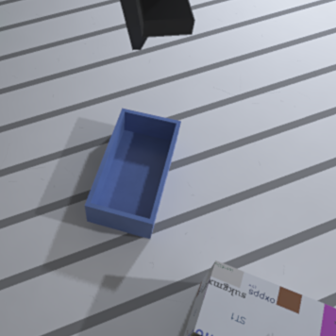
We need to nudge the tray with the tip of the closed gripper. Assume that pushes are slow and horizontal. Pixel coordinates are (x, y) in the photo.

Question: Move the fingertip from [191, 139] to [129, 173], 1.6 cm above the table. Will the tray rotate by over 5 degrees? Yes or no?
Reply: Yes
